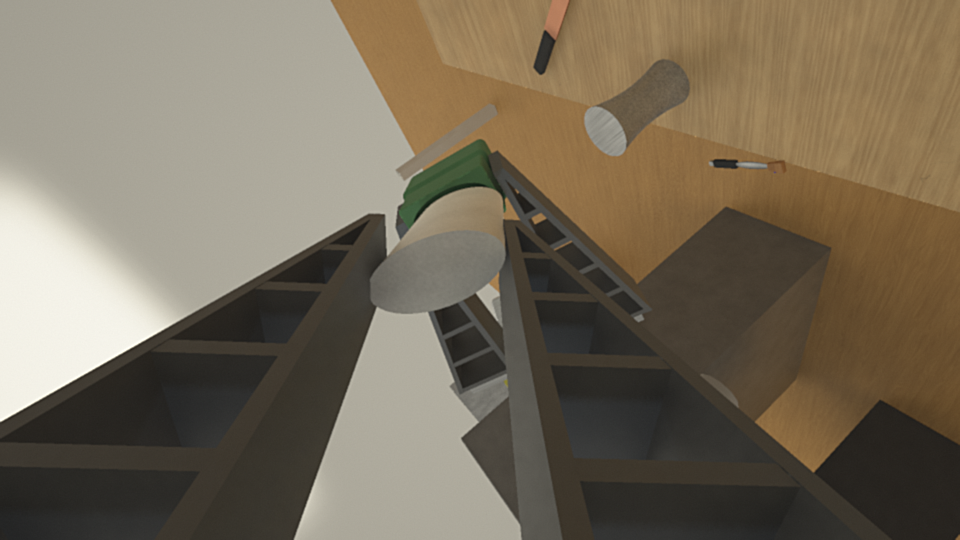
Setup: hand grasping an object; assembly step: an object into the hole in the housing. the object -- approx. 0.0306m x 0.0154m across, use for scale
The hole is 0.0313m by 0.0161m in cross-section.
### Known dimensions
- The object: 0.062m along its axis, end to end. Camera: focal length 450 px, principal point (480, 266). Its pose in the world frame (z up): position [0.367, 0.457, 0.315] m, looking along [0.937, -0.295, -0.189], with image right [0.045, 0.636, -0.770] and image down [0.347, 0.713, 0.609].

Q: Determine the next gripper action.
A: Swing the object's tail end 3° right and 8° farther from the camera, pivoting on its leading end. Twist it 7° counterclockwise, as seen from its tail end. Shift the object 2.7 mm left and 1.8 mm farther from the camera. Then slide it straight in.

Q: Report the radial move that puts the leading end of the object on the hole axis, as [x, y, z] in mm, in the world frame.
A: [0.9, -1.2, 2.9]

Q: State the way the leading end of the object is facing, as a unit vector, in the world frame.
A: [0.79, -0.48, -0.40]

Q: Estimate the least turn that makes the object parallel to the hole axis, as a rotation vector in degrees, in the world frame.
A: [-1, 4, -7]

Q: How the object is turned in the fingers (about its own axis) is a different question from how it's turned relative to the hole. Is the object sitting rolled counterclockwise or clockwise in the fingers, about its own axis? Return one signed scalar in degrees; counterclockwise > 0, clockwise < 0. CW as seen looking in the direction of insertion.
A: 25

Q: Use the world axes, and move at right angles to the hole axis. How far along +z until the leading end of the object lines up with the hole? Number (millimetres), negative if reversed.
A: 2.9

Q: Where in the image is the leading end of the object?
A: (459, 214)

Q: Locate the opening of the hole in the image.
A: (452, 211)

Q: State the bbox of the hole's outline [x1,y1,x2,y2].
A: [413, 182, 492, 238]

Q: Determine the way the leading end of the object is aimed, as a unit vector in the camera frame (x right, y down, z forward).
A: [0.04, -0.31, 0.95]

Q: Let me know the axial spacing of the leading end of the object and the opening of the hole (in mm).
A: 6.7 mm

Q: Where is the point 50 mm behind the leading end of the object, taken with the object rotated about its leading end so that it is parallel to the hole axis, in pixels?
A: (451, 284)

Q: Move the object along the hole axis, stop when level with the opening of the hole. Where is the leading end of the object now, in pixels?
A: (460, 207)
